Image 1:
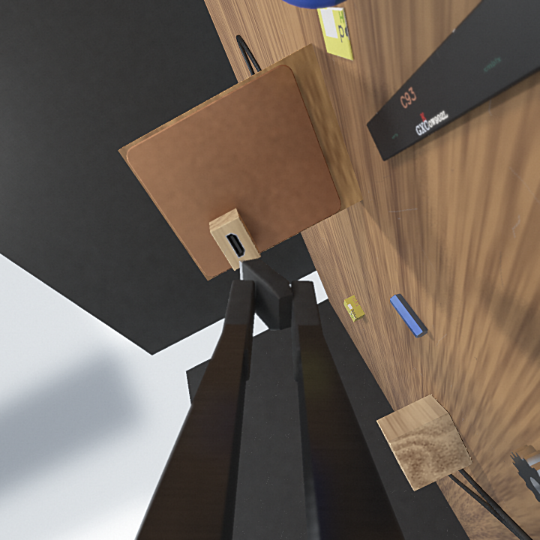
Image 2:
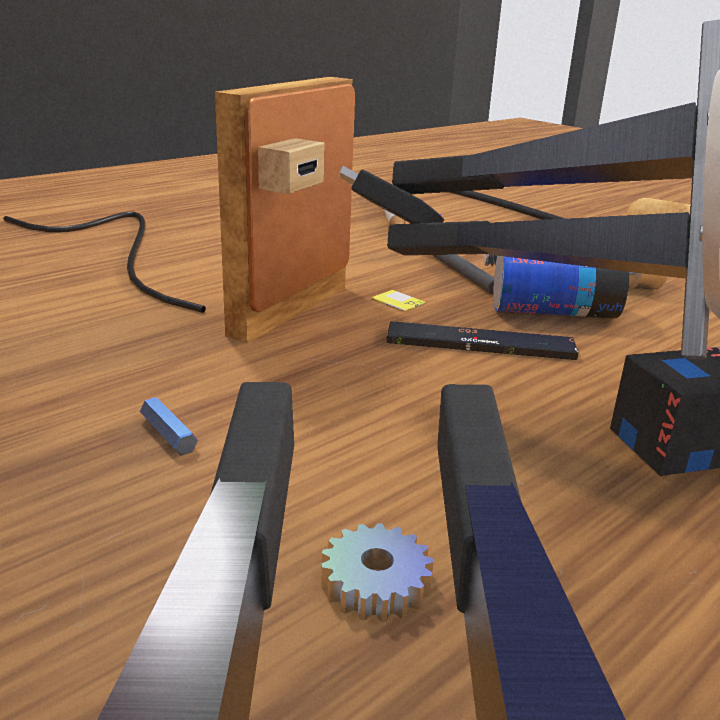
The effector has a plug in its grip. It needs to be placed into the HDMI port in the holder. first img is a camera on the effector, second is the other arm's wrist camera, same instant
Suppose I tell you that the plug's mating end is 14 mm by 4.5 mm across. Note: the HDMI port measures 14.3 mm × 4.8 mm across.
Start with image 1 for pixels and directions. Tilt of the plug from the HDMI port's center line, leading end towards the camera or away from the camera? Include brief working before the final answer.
Leading end at (244, 273)
30 mm back along its center line: (271, 298)
If it were straight, that would be at (253, 307)
The difference has a component of 1.7 px towards the camera
At about 2.04 px/mm, that's 1.7 / 2.04 = 0.8 mm
Its rear end leans asin(0.8 / 30) = 2° that way, so its leading end points away from the camera
Final answer: Away
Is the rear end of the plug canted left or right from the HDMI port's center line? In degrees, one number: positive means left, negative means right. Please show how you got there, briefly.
Leading end at (244, 273)
30 mm back along its center line: (271, 298)
If it were straight, that would be at (253, 307)
The difference has a component of 20.0 px right
At about 2.45 px/mm, that's 20.0 / 2.45 = 8.2 mm
Its rear end leans asin(8.2 / 30) = 16° that way, so its leading end points left
Final answer: -16
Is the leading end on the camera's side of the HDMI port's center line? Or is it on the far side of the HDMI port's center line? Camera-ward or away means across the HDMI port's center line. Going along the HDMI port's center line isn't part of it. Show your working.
Image 1: leading end at (244, 273), HDMI port at (236, 244)
Image 2: leading end at (346, 175), HDMI port at (307, 168)
Let g be the gap along the axis, d the offset away from image 1's camera, and s the offset to the right in image 1
s ≈ 0.3 mm
In image 1 it looks 14.1 mm out along the axis: 0.4 g + 0.92 d = 14.1
In image 2 it looks 15.8 mm out along the axis: 0.84 g - 0.54 d = 15.8
Solving: g = 22.4 mm, d = 5.6 mm
Final answer: Far side
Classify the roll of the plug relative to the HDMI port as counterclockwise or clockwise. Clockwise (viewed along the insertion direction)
Clockwise
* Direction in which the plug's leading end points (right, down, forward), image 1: [-0.44, -0.34, 0.83]
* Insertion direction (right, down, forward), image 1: [-0.19, -0.45, 0.87]
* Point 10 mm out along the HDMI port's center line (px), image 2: (327, 171)
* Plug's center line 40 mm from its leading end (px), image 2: (430, 219)
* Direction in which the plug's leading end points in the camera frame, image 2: [-0.80, -0.50, 0.33]
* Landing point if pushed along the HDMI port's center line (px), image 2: (299, 167)
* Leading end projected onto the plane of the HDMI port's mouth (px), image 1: (239, 254)
